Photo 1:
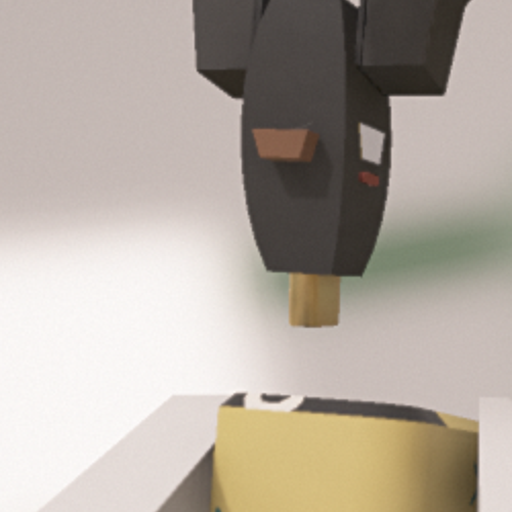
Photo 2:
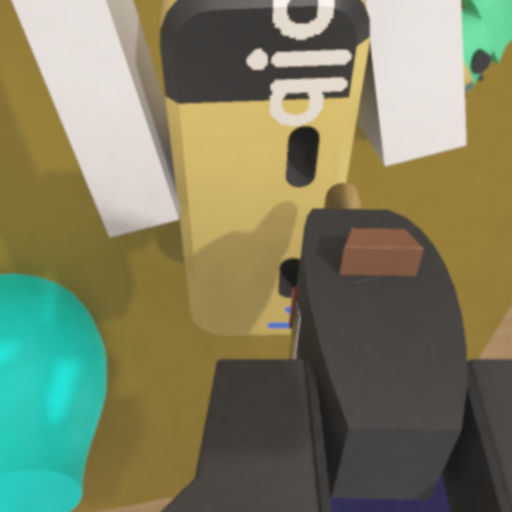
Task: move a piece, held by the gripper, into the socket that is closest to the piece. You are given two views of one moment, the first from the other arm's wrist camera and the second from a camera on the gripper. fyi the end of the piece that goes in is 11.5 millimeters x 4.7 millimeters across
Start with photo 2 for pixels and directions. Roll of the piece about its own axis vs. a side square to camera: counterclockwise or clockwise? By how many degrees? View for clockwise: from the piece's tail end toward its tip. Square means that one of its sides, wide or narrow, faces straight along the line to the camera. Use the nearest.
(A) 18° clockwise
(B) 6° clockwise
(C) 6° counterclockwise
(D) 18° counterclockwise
A
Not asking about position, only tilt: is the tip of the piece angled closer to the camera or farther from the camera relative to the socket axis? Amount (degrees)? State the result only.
10° farther
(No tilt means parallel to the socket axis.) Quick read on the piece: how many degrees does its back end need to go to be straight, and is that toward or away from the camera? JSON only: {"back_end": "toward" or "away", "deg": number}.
{"back_end": "away", "deg": 10}
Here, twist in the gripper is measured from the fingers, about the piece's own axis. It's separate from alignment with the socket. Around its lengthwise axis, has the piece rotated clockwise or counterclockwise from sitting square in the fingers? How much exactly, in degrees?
0°
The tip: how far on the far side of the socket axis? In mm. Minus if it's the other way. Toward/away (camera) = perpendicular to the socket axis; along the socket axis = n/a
2.4
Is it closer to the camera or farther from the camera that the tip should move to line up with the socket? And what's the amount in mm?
2.4 mm closer
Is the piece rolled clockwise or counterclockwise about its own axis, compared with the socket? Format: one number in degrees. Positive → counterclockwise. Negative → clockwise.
-2
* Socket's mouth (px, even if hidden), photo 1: [331, 405]
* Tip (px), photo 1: [314, 325]
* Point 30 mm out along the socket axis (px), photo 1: [348, 204]
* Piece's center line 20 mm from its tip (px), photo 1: [318, 188]
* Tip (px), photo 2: [337, 215]
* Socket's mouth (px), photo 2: [302, 158]
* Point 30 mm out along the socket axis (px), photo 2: [320, 303]
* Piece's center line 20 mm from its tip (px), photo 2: [356, 301]
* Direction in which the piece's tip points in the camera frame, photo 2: [0.03, -0.70, 0.71]
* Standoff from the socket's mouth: 12.0 mm
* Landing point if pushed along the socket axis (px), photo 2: [329, 164]
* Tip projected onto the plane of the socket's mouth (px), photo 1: [307, 404]
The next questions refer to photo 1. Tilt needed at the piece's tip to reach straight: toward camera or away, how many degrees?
Toward, 10°
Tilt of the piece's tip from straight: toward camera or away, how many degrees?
Away, 10°
